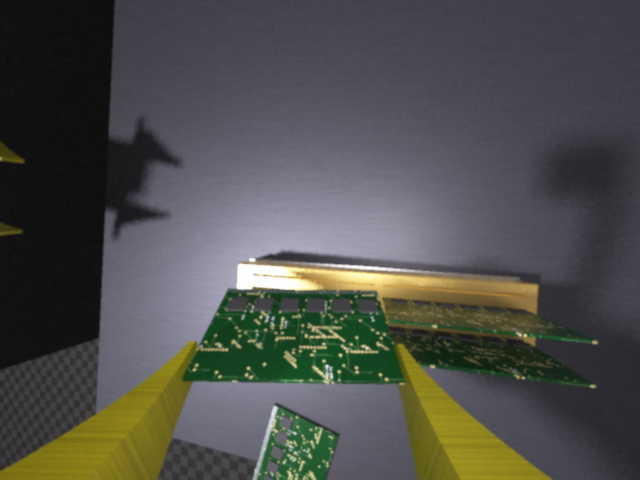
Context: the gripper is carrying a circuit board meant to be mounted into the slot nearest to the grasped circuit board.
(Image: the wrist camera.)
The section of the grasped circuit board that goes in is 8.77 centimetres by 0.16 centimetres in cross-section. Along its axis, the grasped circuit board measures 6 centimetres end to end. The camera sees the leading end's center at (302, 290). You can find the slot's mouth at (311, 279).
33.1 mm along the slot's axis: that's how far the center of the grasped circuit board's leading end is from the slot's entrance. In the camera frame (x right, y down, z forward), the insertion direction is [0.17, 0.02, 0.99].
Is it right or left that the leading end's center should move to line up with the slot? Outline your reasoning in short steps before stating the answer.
Leading end at (302, 290), slot at (311, 279)
Gap along the axis ≈ 33.1 mm
Pushed straight in, it lands at (313, 282)
Its miss has a component of 2.2 px right
Scale that way ≈ 1.38 px/mm
Offset = 2.2 / 1.38 = 1.6 mm
Answer: left
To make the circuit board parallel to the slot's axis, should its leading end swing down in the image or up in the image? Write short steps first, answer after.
Leading end at (302, 290)
50 mm back along its center line: (295, 361)
If it were straight, that would be at (275, 311)
The difference has a component of 53.2 px down in the image
At about 2.41 px/mm, that's 53.2 / 2.41 = 22.1 mm
Its back end leans asin(22.1 / 50) = 26° that way, so its leading end points up in the image
Answer: down
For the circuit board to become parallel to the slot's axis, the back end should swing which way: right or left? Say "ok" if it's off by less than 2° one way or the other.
left
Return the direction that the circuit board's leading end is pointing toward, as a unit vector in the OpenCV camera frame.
[0.01, -0.43, 0.90]
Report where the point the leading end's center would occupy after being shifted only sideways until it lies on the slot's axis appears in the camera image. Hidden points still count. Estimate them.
(300, 286)
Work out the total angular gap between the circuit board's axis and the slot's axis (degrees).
28
